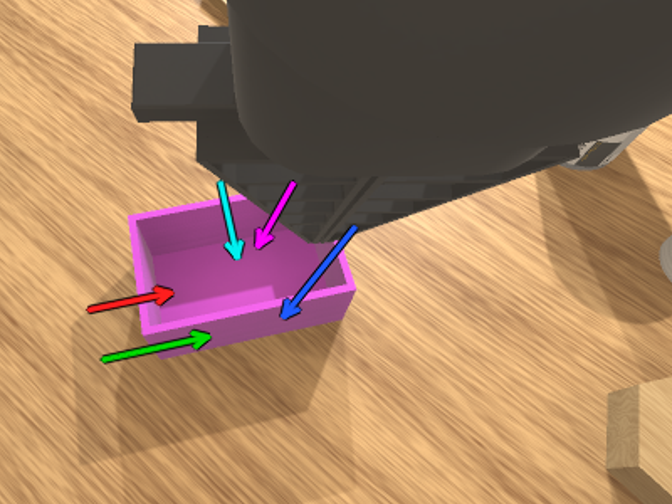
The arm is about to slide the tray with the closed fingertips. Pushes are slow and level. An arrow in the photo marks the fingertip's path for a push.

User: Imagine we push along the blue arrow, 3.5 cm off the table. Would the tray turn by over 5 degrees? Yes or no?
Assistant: Yes

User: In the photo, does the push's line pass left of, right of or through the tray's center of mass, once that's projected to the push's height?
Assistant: Right of it

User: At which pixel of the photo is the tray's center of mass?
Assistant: (240, 273)
